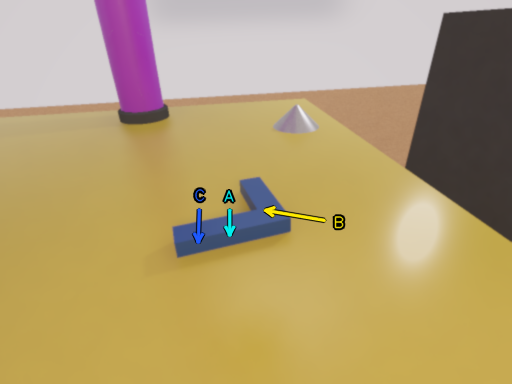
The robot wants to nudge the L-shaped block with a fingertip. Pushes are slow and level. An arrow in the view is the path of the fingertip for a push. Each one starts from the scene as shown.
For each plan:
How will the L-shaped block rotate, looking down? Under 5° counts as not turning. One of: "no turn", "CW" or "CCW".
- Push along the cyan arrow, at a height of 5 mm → CCW
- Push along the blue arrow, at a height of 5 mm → CCW
